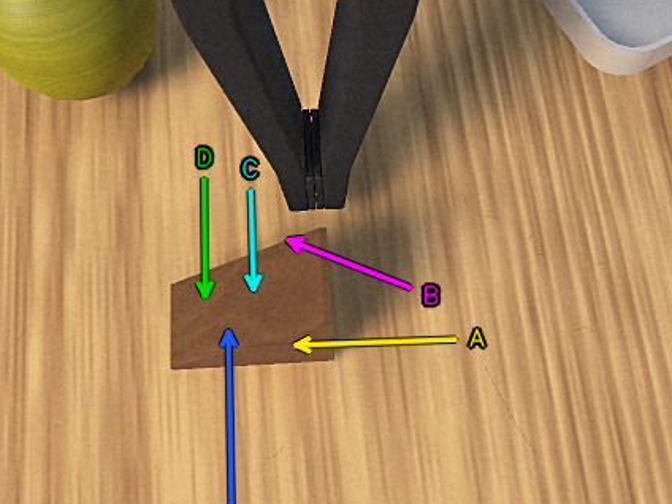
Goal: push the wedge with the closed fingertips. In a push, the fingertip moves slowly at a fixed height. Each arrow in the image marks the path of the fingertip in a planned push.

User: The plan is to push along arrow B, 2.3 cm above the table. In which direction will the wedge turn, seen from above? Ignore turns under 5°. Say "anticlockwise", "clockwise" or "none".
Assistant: anticlockwise

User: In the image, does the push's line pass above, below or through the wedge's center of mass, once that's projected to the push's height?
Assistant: Above it

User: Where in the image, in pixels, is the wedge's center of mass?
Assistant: (270, 309)
